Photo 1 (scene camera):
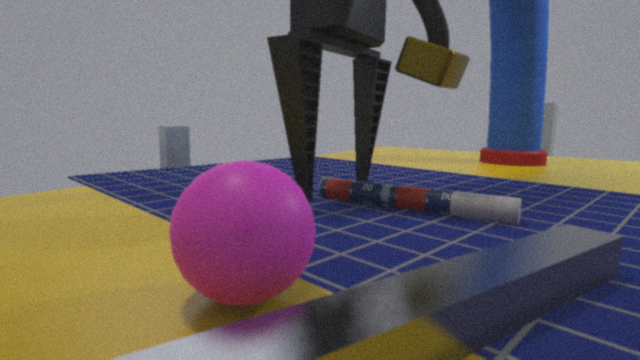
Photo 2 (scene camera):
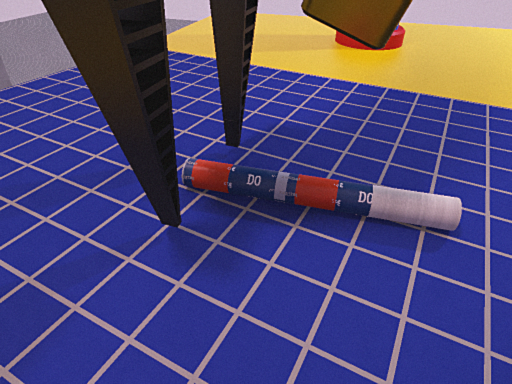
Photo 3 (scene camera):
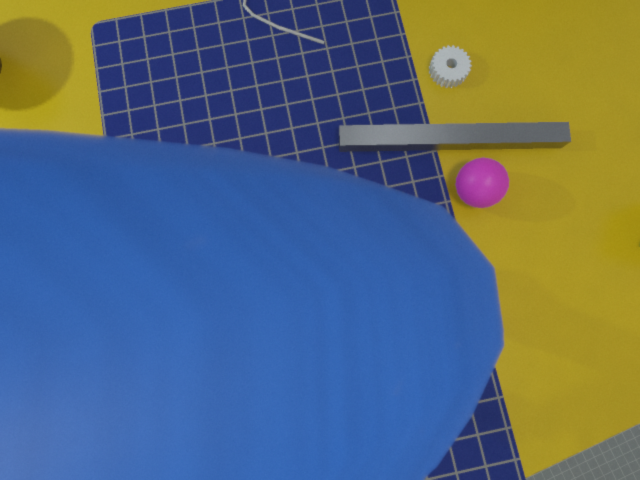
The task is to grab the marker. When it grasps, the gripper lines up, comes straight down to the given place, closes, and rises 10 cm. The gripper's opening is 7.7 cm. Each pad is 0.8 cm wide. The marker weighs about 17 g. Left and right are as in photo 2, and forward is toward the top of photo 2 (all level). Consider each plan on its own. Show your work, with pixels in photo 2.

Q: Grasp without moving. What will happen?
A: Open fingertips: (174, 220) and (231, 146)
Their height above the table: 0.6 cm
Way in: clear.
The fingers overlap it by 1.0 cm from their tips.
Width at the pads: 1.5 cm
Once gripped, the pads press on it head-on.
Weight: about 17 g
Center of mass: (311, 191), 5.9 cm horizontally from the middle of where it's gripped
The pads can hold that.
Answer: It's held firmly, and lifts cleanly.

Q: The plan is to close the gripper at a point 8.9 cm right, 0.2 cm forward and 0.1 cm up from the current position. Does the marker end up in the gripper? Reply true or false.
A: Open fingertips: (358, 217) and (367, 145)
Their height above the table: 0.6 cm
Way in: clear.
The fingers overlap it by 1.0 cm from their tips.
Width at the pads: 1.8 cm
Once gripped, the pads press on it about 10° from head-on.
Weight: about 17 g
Center of mass: (311, 191), 2.6 cm horizontally from the middle of where it's gripped
The pads can hold that.
Answer: true
